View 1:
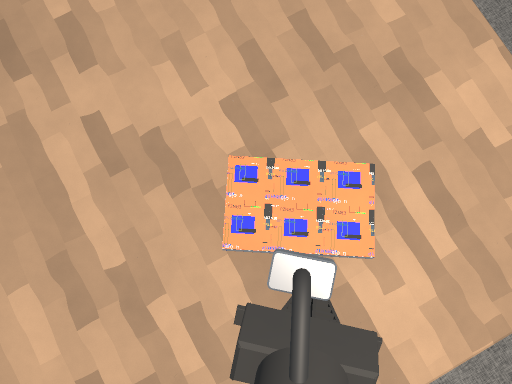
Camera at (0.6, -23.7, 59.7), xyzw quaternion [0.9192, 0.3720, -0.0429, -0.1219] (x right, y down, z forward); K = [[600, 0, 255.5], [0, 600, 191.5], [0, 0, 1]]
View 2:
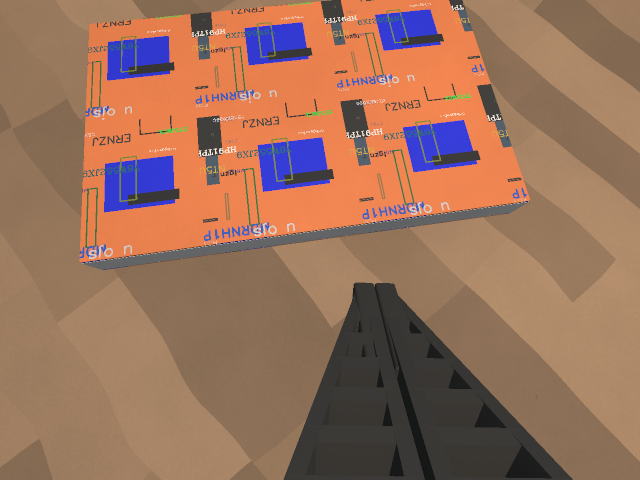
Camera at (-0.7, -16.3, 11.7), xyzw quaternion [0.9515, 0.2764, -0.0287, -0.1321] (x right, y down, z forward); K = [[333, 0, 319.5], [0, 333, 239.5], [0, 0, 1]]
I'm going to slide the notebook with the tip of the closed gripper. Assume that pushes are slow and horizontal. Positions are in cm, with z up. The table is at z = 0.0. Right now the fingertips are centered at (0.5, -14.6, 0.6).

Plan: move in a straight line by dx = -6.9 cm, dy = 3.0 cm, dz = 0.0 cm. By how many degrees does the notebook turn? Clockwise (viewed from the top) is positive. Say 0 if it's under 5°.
21

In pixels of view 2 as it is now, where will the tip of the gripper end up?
(251, 137)

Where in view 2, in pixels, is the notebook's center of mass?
(295, 117)
